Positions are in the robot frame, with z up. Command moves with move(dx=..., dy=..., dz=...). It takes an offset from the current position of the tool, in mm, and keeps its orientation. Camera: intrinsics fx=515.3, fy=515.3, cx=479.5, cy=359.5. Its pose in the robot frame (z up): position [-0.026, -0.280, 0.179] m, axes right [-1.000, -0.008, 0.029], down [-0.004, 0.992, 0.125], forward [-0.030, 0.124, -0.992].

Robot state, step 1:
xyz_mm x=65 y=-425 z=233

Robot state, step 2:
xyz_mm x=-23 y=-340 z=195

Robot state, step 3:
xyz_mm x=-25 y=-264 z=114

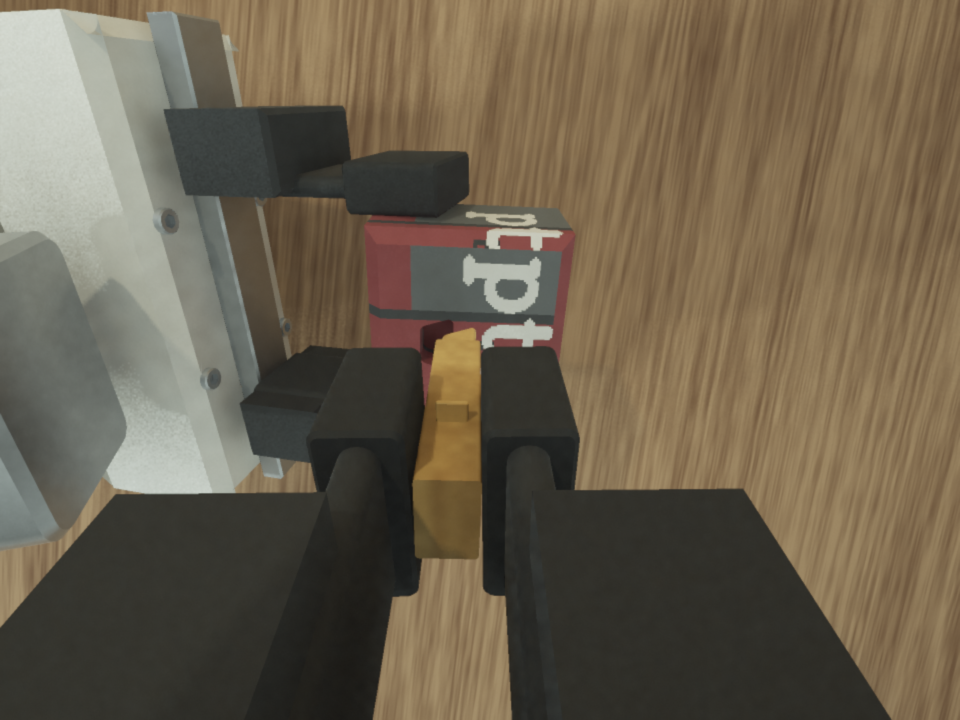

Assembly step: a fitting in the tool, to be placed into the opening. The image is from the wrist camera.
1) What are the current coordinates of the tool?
x=-25 y=-264 z=114

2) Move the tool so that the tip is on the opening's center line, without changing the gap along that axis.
move(dx=4, dy=2, dz=-1)

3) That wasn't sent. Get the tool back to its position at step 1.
move(dx=90, dy=-161, dz=119)
